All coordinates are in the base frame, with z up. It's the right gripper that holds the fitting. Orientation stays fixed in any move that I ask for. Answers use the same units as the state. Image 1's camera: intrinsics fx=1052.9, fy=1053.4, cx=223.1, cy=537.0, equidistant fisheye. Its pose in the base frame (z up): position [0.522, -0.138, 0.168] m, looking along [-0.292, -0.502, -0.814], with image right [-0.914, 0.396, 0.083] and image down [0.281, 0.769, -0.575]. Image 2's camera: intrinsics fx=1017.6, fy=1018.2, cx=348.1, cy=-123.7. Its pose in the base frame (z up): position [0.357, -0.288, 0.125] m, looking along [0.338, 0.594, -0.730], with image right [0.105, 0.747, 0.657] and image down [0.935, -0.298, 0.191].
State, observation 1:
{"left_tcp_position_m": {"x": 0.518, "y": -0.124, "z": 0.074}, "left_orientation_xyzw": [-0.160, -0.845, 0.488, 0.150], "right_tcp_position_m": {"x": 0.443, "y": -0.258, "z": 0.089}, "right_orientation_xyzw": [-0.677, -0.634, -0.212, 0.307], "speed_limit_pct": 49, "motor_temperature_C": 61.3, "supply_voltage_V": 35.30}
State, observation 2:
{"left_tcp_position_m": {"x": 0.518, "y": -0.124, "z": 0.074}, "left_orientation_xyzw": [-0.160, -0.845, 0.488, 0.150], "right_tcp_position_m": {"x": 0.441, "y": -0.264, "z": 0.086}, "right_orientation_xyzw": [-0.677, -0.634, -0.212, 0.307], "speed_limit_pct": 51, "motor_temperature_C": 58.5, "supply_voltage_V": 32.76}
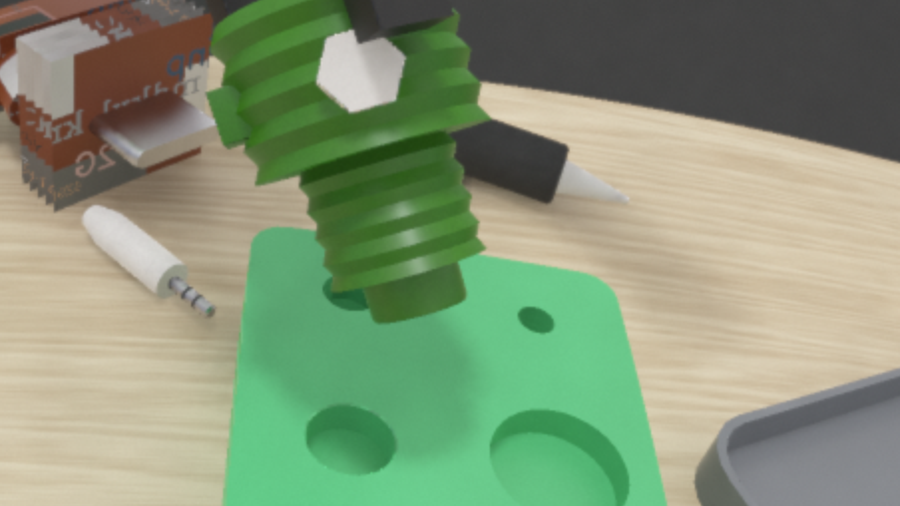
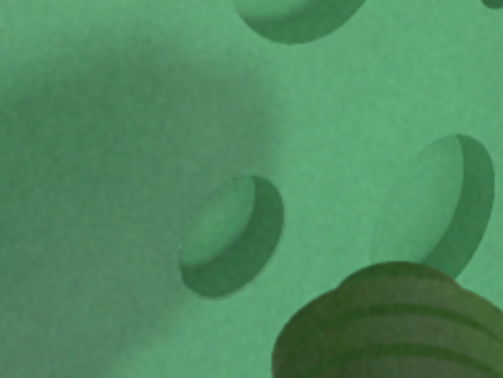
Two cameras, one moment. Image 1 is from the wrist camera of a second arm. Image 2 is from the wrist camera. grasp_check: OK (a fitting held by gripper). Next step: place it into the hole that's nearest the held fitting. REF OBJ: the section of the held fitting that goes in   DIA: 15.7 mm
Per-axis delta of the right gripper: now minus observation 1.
{"x": -0.002, "y": -0.006, "z": -0.003}
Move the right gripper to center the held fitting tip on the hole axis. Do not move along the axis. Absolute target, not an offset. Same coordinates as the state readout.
{"x": 0.447, "y": -0.265, "z": 0.086}
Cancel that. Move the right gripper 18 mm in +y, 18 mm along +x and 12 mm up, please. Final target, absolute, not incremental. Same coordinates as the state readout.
{"x": 0.459, "y": -0.246, "z": 0.098}
